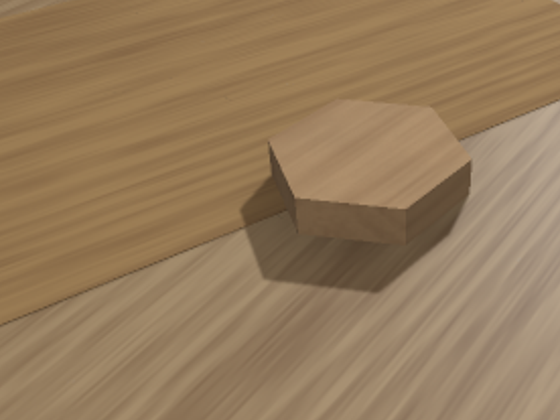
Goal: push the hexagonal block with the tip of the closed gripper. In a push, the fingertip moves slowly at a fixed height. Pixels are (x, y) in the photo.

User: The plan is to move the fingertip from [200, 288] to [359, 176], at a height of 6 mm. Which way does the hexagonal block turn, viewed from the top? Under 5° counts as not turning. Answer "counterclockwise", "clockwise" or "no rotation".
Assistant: no rotation
